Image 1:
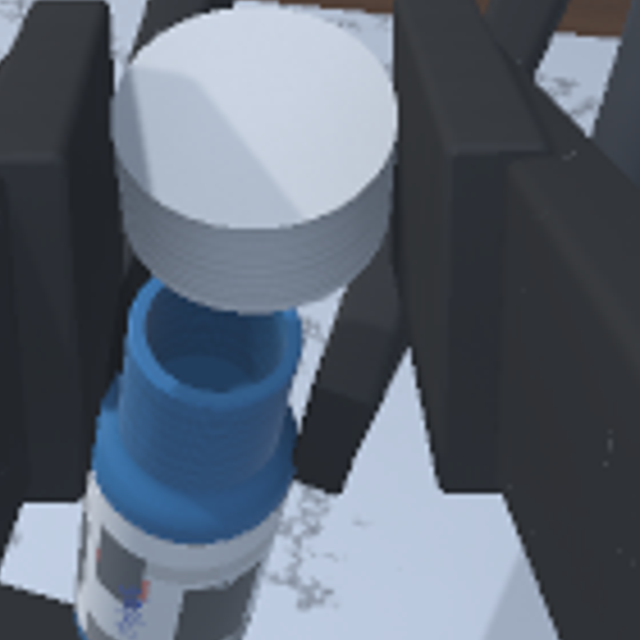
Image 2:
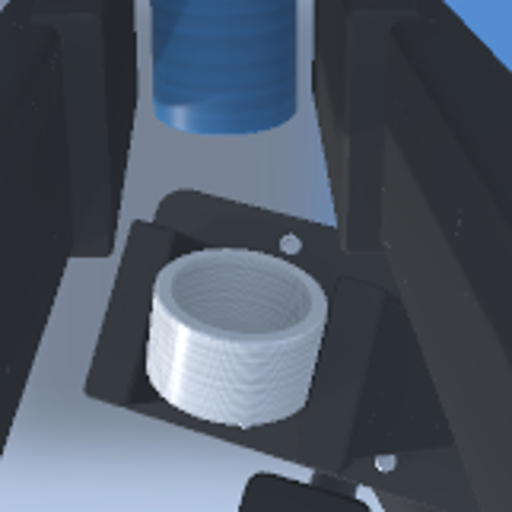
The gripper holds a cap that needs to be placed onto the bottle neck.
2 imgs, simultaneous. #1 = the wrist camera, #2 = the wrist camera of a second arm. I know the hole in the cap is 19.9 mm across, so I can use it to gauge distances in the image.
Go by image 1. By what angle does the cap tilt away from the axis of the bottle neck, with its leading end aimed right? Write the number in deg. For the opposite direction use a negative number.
7.6
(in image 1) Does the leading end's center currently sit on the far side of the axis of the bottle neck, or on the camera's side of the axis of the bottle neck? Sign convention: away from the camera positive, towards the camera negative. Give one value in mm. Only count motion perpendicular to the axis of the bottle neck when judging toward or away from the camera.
-4
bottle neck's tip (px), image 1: (216, 329)
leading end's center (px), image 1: (256, 201)
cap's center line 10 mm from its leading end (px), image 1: (254, 132)
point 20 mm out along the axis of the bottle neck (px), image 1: (238, 217)
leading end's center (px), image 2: (241, 292)
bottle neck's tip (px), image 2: (225, 110)
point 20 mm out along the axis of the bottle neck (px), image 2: (227, 250)
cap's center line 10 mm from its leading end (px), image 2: (233, 353)
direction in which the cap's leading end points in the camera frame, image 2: [0.11, -0.94, -0.33]
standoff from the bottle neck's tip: 28 mm
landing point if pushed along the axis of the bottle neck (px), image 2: (239, 100)
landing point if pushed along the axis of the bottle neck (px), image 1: (222, 363)
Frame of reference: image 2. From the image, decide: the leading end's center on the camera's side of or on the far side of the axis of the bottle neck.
far side
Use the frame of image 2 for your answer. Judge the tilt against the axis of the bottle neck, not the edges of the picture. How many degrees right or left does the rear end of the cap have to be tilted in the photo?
7.3° right.
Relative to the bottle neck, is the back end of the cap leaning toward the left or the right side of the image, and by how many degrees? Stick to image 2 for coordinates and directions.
Toward the left side, 7.3 degrees
